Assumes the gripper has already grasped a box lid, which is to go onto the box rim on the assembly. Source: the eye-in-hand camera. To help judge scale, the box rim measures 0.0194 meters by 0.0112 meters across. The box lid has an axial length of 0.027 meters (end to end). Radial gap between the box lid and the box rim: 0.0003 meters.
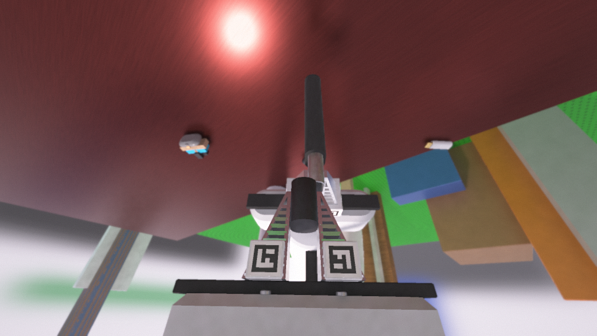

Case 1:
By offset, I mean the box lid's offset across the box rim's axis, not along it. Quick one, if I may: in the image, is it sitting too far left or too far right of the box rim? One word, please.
left
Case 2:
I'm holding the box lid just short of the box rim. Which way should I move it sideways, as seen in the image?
Right.
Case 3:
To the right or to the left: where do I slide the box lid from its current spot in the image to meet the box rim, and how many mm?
To the right, 8.3 mm
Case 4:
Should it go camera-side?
No.
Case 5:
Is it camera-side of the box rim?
Yes.
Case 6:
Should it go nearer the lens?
No
